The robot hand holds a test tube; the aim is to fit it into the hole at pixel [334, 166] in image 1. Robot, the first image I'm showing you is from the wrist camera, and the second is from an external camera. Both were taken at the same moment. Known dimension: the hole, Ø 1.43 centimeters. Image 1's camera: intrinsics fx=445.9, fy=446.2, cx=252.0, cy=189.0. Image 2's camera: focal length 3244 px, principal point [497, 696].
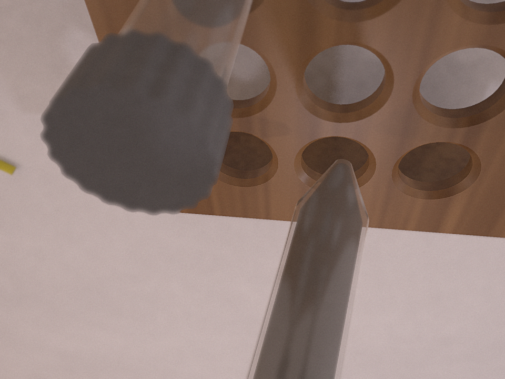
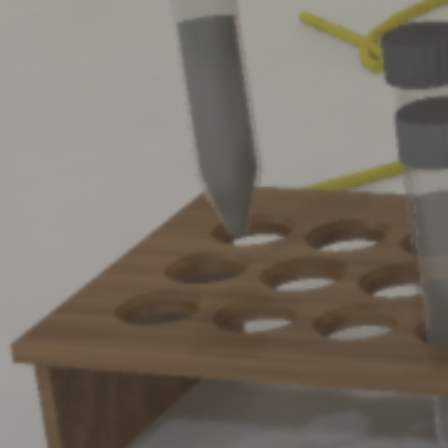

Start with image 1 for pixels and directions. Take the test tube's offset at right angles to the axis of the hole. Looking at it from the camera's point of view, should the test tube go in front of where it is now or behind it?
behind
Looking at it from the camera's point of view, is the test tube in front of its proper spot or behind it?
front
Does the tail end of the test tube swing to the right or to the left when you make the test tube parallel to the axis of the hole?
Right
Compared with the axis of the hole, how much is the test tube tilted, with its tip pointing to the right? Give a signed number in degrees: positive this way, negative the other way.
9.4
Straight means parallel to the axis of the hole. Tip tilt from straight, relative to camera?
5.6° toward the camera.
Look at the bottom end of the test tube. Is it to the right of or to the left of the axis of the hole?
Right
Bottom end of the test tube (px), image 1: [343, 164]
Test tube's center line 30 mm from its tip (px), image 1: [307, 319]
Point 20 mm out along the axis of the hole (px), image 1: [332, 245]
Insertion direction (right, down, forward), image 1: [0.14, -0.75, 0.65]
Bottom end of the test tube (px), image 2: [238, 235]
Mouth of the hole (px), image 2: [208, 267]
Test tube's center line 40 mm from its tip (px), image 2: [205, 20]
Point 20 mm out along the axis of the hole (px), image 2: [194, 167]
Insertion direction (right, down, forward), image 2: [0.09, 0.87, 0.48]
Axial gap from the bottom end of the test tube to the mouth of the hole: 7 mm
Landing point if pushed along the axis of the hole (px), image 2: [243, 271]
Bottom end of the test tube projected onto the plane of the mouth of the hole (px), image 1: [343, 137]
